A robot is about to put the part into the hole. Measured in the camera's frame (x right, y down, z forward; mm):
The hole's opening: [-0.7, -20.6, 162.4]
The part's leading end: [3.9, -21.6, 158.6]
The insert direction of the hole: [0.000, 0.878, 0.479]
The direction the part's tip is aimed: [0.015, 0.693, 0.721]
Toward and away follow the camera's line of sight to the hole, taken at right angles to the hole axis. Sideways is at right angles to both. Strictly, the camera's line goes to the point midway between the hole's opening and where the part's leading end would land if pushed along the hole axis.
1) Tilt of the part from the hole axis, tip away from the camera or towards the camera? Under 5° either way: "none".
Away

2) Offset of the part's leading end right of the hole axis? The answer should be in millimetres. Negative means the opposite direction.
4.6

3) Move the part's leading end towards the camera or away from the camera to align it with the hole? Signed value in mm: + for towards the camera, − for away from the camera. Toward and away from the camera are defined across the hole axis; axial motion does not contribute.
-2.8

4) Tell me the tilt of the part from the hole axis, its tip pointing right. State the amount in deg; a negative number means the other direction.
0.7
